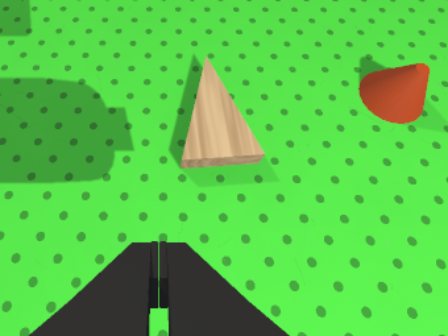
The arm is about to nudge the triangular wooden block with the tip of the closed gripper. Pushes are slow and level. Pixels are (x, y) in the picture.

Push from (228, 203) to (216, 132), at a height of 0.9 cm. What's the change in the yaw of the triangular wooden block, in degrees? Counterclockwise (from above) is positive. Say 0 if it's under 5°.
0
